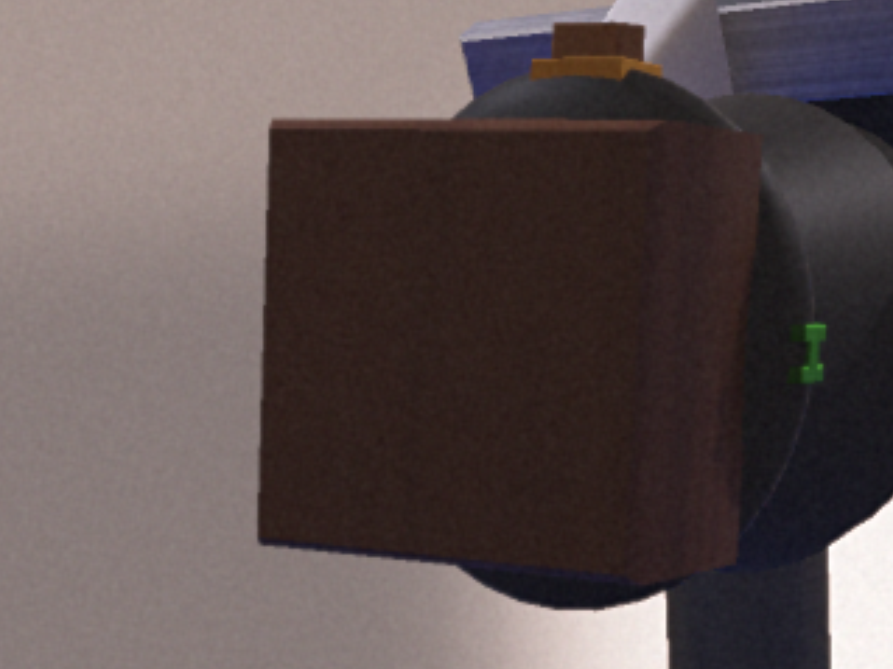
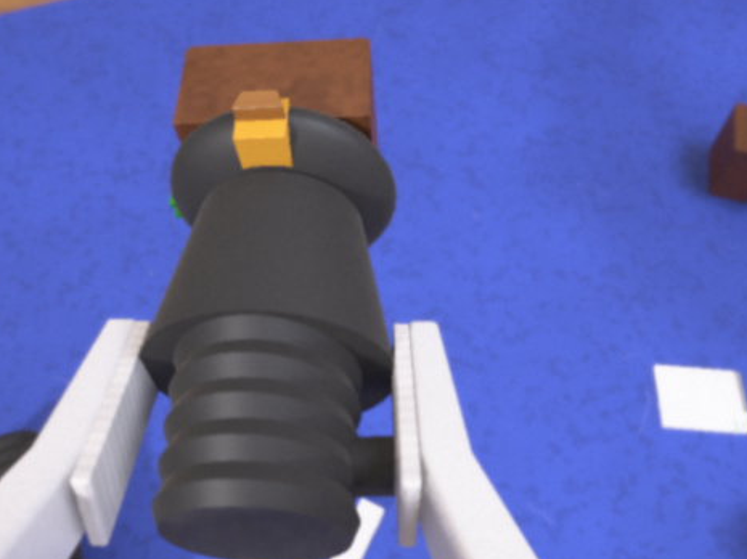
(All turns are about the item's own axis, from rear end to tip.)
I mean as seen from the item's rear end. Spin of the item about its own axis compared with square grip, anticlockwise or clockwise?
anticlockwise
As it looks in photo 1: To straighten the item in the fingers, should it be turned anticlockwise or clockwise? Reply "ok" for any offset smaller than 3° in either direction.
anticlockwise
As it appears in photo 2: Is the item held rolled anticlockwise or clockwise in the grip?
anticlockwise
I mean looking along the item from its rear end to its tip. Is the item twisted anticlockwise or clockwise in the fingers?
anticlockwise
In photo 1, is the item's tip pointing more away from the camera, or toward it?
toward
